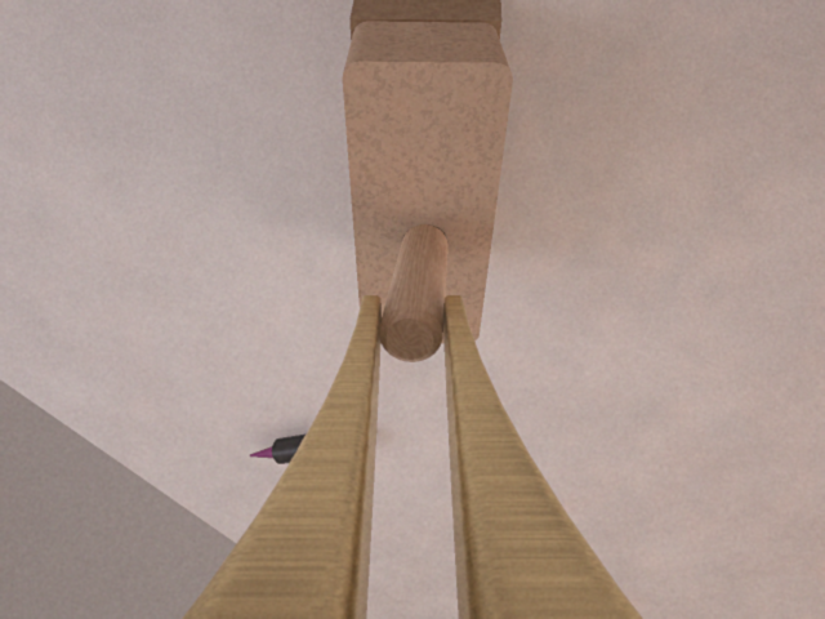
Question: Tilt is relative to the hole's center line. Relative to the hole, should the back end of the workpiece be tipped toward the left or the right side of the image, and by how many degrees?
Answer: Toward the right side, 4 degrees
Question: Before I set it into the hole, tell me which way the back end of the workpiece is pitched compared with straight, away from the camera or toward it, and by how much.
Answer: Toward the camera by 15°
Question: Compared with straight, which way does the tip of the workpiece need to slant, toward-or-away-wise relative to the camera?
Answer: Toward the camera
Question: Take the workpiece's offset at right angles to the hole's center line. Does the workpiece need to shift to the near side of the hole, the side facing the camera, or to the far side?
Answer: far
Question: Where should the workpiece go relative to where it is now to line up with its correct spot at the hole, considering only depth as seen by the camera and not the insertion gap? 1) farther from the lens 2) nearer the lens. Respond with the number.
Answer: 1
